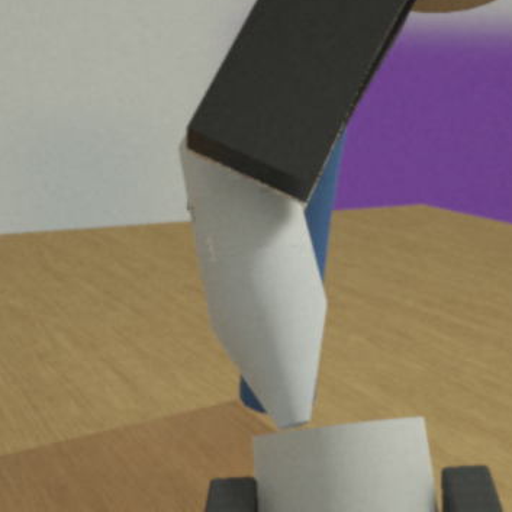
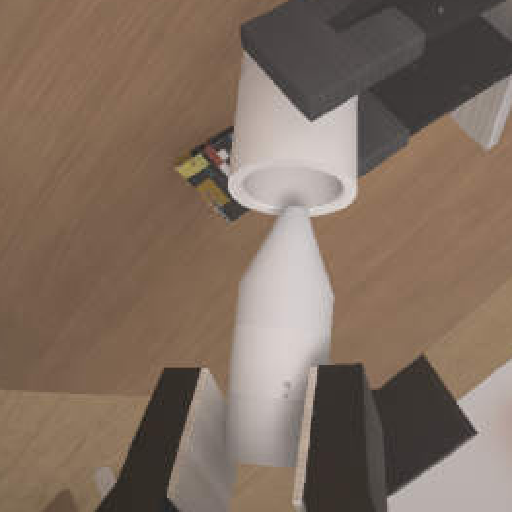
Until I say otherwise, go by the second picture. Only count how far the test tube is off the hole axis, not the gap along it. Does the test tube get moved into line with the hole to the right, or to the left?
left
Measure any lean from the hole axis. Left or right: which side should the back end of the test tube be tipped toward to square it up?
Right
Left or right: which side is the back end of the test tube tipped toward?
Left
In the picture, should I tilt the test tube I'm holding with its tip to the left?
Yes
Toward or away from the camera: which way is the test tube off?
Away from the camera
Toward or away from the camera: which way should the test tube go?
Toward the camera
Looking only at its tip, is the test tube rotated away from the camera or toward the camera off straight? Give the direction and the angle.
Toward the camera, 8.4°
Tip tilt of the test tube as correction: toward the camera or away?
As correction, the tip should be tilted 8.4° away from the camera.
